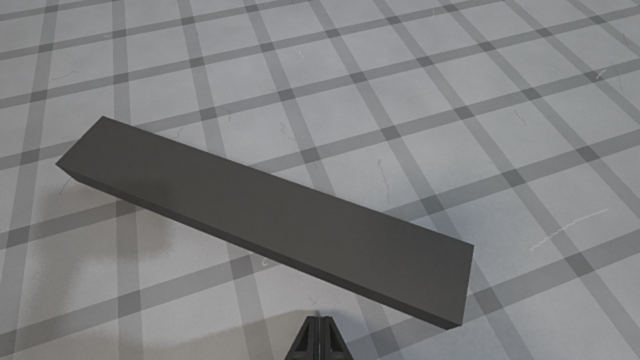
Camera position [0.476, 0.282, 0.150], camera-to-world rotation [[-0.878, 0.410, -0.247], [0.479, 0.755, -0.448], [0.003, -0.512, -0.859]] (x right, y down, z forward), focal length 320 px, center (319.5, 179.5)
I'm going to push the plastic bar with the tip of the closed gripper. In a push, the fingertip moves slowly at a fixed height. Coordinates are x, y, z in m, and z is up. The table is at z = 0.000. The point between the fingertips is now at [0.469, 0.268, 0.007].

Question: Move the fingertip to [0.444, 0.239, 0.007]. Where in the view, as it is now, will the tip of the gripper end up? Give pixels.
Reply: [336, 238]

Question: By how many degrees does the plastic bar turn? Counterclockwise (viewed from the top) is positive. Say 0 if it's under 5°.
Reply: 11
